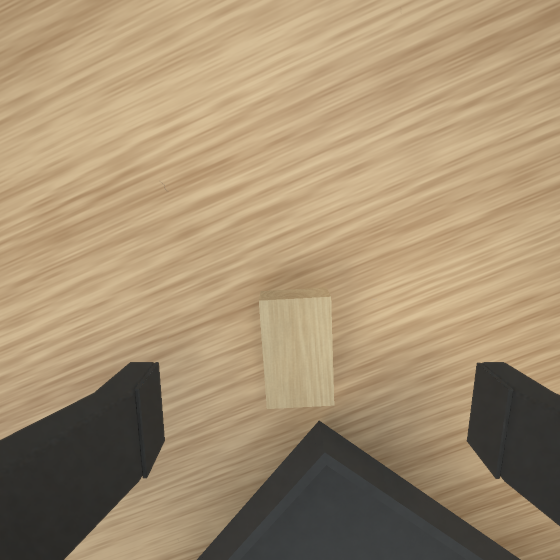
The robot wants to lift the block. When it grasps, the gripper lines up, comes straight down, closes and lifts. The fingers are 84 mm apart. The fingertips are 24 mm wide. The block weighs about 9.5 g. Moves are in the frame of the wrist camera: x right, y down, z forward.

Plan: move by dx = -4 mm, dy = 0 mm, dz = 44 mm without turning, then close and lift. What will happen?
It's held firmly, and lifts cleanly.

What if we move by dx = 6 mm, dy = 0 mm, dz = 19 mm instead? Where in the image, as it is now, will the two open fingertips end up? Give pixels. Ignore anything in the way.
(200, 382) and (458, 382)

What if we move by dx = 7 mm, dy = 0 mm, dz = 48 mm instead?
(217, 362) and (424, 362)
